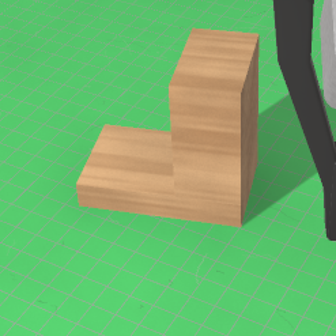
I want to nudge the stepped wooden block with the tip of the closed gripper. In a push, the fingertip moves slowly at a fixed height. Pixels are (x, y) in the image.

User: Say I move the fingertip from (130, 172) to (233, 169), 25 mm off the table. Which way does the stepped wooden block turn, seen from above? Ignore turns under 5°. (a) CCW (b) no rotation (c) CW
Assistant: a
